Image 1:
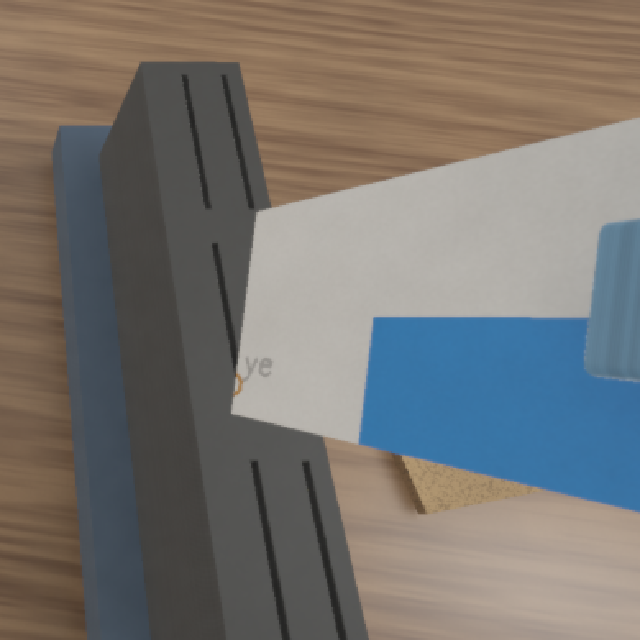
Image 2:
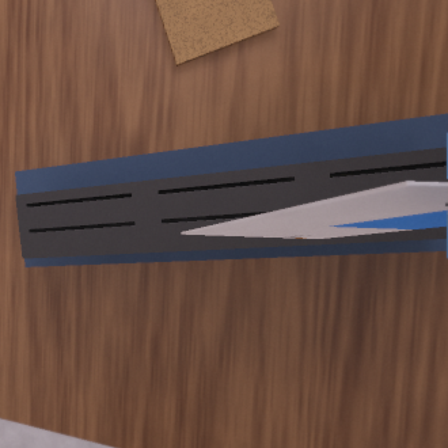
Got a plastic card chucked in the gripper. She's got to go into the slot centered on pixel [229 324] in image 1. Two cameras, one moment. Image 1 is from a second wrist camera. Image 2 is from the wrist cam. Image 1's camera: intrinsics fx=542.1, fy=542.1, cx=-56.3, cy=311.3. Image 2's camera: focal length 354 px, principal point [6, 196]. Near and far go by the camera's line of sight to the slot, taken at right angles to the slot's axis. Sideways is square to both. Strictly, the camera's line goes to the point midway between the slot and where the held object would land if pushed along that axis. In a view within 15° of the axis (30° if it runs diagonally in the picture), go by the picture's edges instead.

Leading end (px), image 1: [245, 312]
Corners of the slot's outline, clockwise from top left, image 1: [211, 243], [217, 243], [249, 414], [242, 414]
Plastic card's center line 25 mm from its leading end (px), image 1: [329, 311]
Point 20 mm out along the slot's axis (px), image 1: [266, 300]
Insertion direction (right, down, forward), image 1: [0.00, 0.33, 0.94]
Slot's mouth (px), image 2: [226, 216]
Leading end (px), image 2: [248, 235]
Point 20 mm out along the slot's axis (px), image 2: [238, 221]
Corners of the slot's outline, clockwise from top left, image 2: [162, 219], [297, 209], [297, 213], [162, 223]
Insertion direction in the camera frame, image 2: [0.33, -0.04, 0.94]
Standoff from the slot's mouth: 19.7 mm
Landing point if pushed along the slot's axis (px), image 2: [235, 229]
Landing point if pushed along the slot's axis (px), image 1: [210, 334]
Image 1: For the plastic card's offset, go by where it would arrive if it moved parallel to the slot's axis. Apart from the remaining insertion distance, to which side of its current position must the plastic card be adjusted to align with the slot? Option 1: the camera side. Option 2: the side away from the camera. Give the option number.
2
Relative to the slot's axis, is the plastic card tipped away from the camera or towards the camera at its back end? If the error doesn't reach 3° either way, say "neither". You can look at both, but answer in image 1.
neither
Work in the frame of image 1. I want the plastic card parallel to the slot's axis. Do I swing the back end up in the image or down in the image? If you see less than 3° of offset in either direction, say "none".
Up
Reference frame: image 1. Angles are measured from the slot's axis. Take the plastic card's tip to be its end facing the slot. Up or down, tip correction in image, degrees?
Down 22.2°
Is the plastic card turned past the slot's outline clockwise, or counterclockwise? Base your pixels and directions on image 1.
clockwise
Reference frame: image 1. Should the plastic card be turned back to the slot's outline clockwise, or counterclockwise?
counterclockwise
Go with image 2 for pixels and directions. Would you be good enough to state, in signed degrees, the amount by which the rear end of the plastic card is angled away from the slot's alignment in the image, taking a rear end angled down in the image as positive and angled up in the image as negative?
-13.8°
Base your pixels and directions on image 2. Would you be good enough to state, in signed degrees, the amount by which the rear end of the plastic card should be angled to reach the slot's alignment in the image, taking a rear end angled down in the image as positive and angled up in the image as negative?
+13.8°
